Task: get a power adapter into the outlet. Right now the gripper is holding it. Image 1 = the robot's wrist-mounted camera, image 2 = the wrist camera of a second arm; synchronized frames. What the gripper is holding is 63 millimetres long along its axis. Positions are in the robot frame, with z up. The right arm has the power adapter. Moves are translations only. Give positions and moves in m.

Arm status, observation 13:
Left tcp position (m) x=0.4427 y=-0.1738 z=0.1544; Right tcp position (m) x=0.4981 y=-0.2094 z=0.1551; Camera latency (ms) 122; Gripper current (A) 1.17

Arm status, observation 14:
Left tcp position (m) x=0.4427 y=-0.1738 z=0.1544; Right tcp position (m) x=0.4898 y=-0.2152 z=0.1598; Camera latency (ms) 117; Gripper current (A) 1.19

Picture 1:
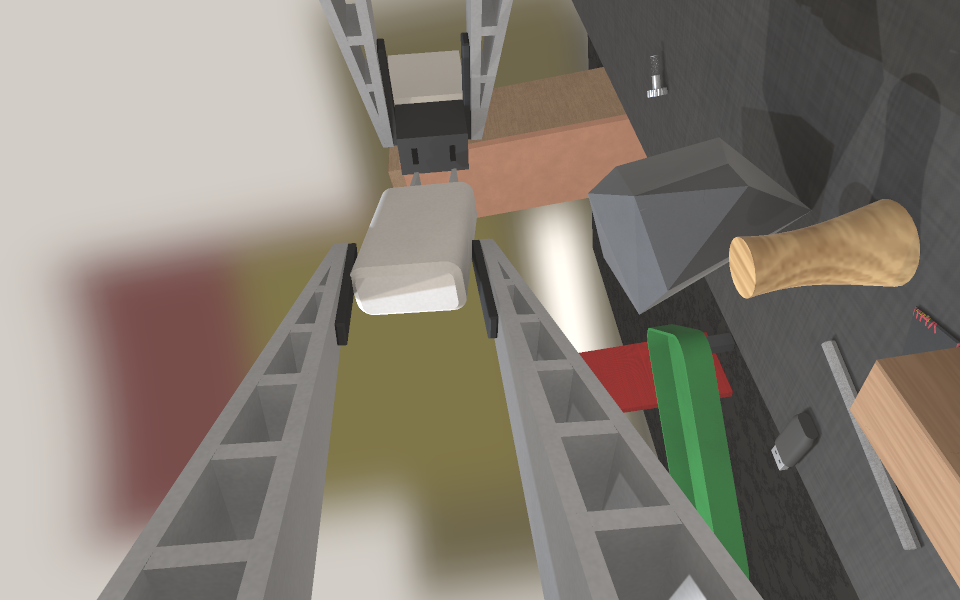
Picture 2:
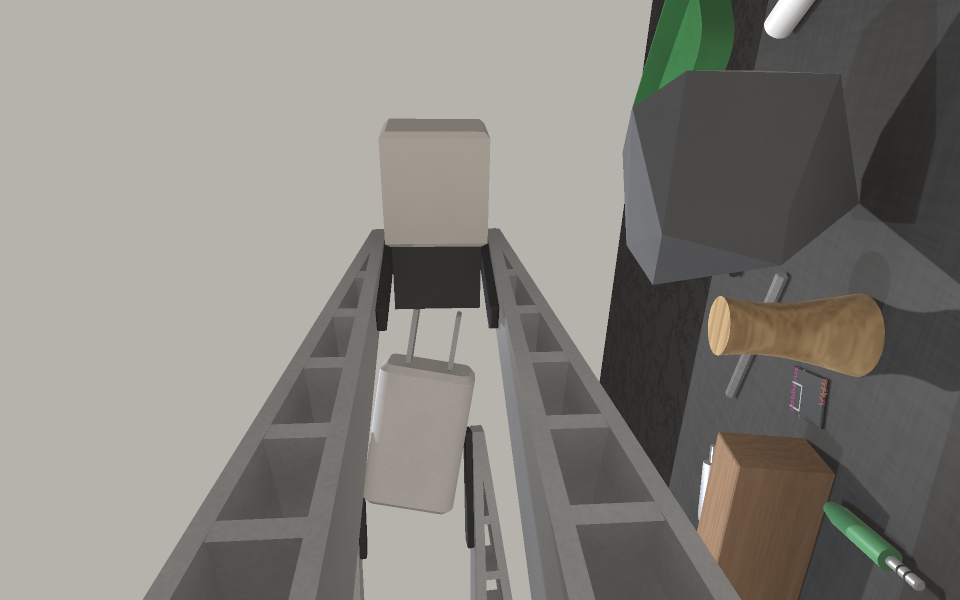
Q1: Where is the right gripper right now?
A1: x=0.4898 y=-0.2152 z=0.1598
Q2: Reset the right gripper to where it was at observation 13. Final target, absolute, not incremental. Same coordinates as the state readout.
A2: x=0.4981 y=-0.2094 z=0.1551
